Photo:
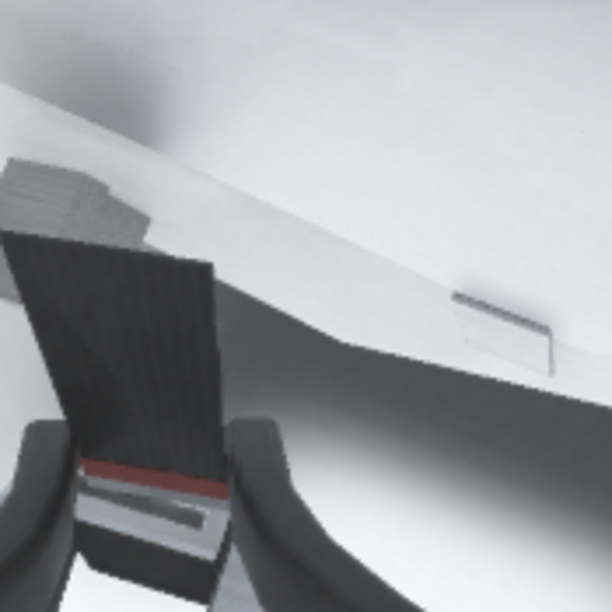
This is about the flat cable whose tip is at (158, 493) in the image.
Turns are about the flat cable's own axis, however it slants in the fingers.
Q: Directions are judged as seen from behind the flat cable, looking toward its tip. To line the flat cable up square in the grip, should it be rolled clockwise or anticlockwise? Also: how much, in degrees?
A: Anticlockwise, 12.3°
